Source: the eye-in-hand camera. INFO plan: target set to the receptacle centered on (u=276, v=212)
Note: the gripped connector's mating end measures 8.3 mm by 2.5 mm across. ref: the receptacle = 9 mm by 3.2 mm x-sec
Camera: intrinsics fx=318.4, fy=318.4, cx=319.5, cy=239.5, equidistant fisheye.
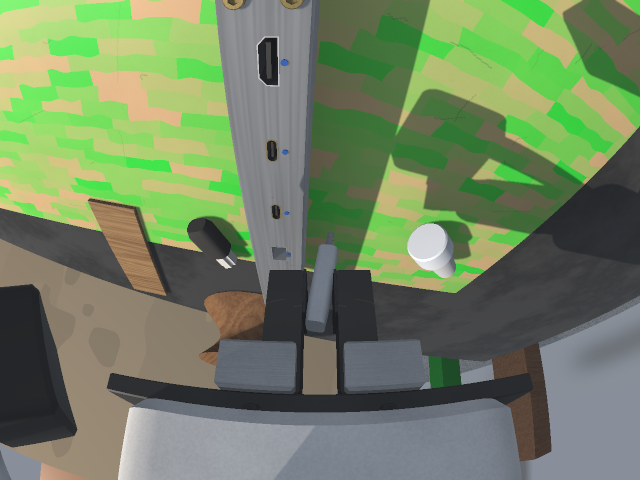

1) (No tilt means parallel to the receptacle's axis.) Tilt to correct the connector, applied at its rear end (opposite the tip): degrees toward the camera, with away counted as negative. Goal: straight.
-2°
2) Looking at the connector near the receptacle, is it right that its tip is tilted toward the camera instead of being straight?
No
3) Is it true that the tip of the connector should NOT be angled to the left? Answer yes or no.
no
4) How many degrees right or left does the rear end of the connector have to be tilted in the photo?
7° right.
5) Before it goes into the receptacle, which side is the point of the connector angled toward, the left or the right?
It's angled toward the right.
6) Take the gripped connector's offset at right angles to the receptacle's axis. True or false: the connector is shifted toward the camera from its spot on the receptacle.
True
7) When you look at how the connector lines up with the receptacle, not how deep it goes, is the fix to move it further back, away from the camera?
Yes
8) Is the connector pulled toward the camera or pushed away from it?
pulled
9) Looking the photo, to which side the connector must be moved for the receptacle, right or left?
Left
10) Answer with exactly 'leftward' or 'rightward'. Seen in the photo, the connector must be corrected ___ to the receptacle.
leftward
